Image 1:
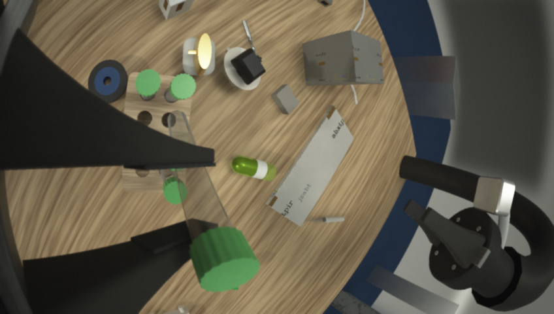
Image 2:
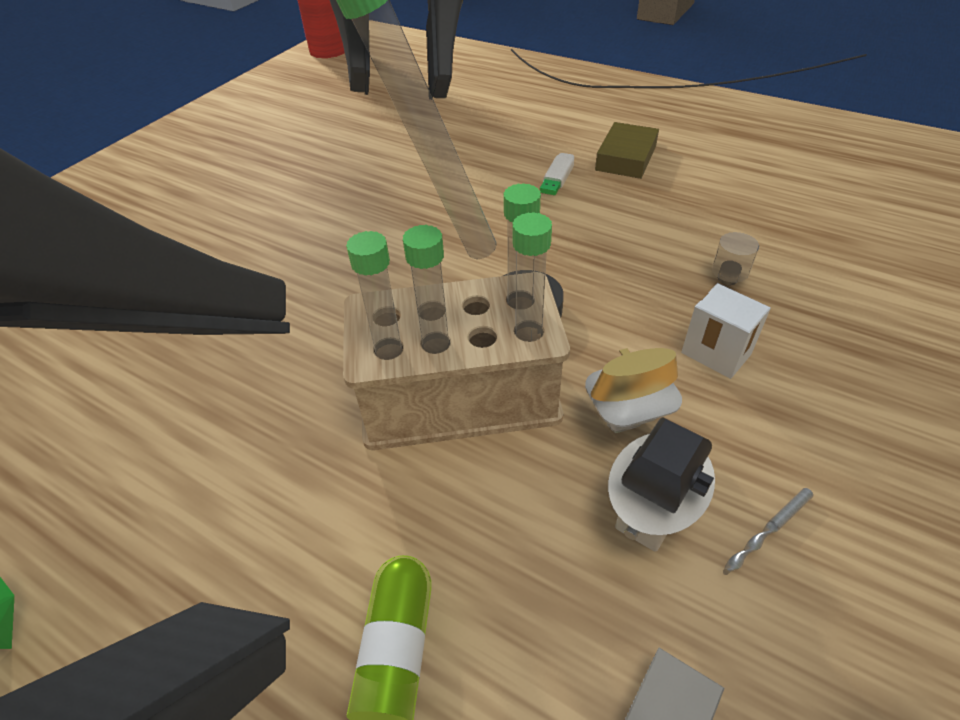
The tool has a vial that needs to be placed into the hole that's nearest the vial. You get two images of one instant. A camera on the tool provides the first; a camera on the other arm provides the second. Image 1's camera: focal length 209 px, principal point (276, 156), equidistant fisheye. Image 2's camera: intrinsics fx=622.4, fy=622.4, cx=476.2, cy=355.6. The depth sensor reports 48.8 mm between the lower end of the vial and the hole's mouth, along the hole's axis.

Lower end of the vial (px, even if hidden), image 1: (176, 119)
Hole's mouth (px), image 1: (169, 120)
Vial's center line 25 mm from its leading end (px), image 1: (180, 135)
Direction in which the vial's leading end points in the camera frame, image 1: [-0.49, -0.49, 0.72]
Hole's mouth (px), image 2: (482, 336)
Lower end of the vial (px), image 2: (482, 249)
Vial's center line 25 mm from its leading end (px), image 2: (459, 199)
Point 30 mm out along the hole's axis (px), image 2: (480, 286)
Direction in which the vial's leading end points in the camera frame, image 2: [0.35, 0.62, 0.70]
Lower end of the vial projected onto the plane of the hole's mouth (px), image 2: (486, 335)
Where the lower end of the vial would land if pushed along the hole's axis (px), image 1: (169, 118)

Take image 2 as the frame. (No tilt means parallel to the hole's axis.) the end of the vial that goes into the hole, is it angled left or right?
right

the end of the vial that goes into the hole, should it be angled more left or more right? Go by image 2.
left

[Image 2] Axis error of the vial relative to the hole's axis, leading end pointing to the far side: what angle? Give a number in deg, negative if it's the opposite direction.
1
